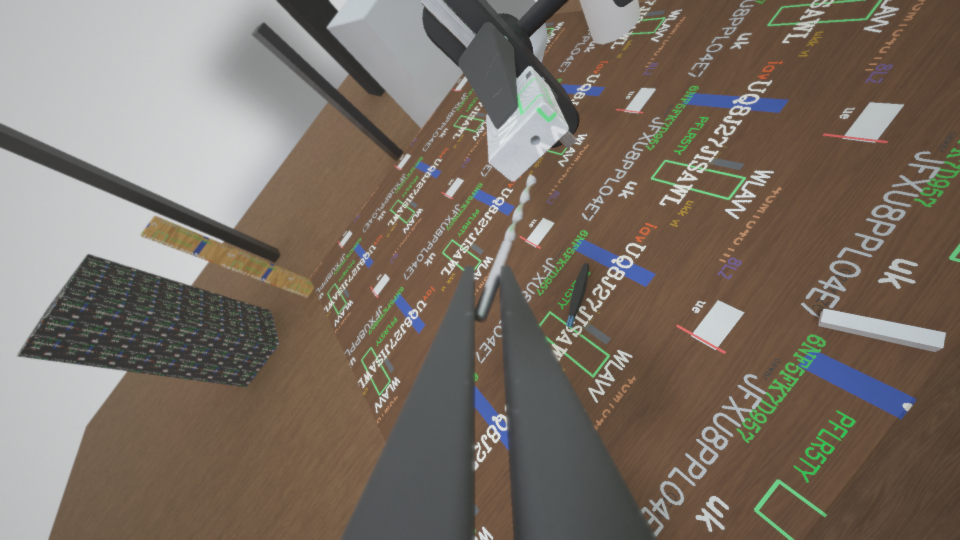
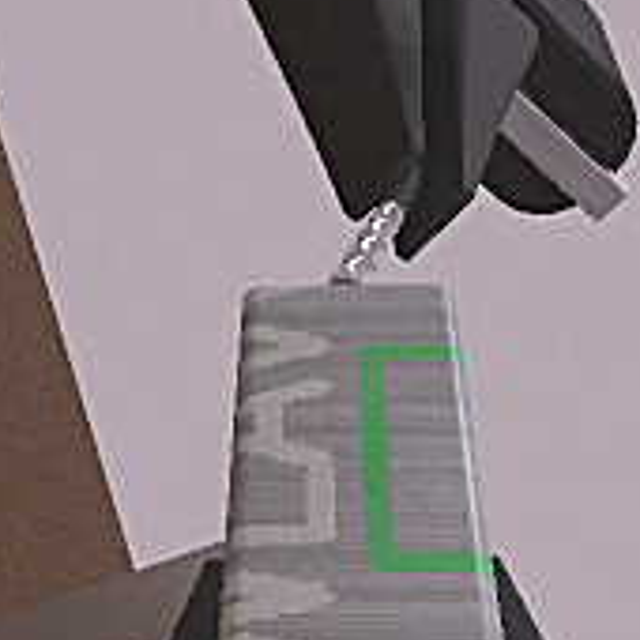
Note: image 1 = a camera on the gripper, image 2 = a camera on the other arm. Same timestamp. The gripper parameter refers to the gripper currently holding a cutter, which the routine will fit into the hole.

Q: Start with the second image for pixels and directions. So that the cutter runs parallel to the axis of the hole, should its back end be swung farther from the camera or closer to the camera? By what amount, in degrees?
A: closer, 19 degrees

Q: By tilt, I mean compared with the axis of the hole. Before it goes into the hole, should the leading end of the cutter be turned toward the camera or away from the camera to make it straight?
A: away

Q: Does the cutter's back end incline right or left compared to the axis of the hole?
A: right

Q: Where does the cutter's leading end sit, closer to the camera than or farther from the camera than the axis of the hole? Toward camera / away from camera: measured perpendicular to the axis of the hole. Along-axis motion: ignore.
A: farther

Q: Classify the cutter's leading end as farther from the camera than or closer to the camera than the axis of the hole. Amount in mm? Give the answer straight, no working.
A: farther, 4.7 mm

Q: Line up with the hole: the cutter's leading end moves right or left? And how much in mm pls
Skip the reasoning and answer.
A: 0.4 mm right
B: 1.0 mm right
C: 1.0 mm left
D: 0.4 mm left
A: C

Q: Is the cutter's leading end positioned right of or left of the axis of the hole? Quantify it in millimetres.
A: right, 1.0 mm
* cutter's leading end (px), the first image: (533, 178)
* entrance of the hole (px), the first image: (535, 140)
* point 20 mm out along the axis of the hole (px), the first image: (541, 163)
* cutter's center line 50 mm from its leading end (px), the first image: (494, 278)
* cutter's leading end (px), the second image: (346, 286)
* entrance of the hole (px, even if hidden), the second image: (339, 411)
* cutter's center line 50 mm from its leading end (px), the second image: (401, 195)
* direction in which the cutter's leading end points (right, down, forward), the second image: [-0.16, 0.46, -0.87]
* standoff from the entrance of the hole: 26.9 mm
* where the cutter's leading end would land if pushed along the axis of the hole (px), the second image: (352, 452)
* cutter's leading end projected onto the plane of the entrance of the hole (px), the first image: (525, 146)

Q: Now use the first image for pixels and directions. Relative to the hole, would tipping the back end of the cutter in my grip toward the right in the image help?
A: Yes
